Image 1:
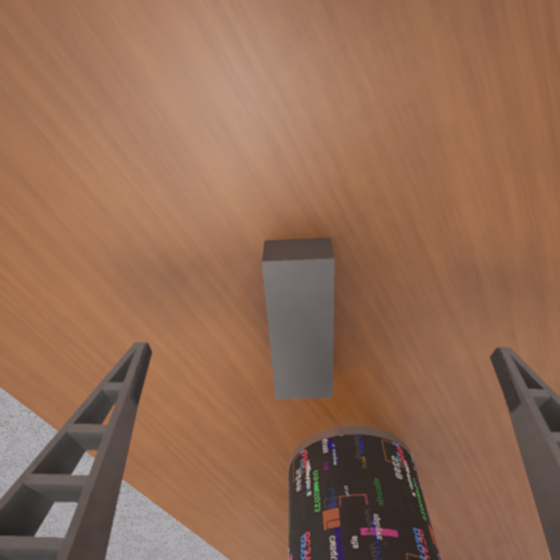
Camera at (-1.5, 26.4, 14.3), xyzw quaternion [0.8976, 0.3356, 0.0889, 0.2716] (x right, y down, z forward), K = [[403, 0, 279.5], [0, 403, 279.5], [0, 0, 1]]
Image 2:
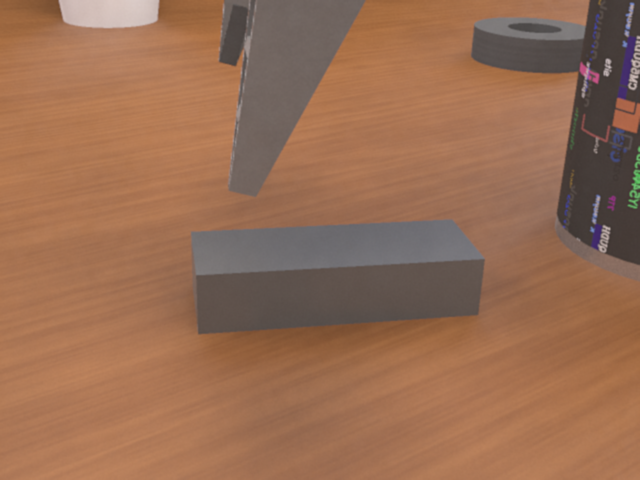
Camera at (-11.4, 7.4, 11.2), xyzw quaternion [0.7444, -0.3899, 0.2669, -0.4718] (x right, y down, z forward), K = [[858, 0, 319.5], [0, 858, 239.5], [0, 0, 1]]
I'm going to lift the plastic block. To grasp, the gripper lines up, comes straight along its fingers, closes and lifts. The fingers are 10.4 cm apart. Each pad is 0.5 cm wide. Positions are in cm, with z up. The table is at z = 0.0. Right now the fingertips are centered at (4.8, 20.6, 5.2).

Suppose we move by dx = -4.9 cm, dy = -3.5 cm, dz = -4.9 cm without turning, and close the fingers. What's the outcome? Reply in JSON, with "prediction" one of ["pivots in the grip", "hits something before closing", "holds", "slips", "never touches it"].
{"prediction": "hits something before closing"}

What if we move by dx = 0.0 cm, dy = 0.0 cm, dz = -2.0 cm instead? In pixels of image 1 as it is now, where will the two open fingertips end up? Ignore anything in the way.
(167, 307) and (467, 310)

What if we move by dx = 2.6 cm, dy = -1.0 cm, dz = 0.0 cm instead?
(201, 401) and (510, 407)
